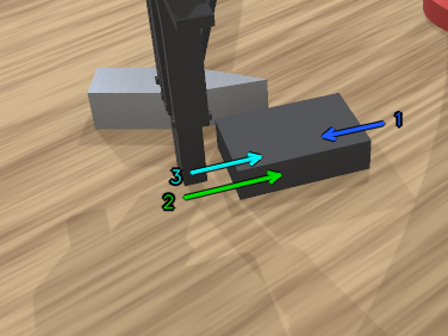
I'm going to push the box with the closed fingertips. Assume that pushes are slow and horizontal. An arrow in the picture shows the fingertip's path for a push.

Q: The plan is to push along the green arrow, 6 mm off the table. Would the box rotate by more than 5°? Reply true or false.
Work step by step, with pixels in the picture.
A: The push goes from (185, 197) to (279, 175).
In the picture, it goes mostly right.
The center of mass is at (291, 143). Projected to the push's height, it's at (292, 149).
The push's line passes below the center of mass.
Pushing right, below the center of mass, turns it counterclockwise.
Answer: true
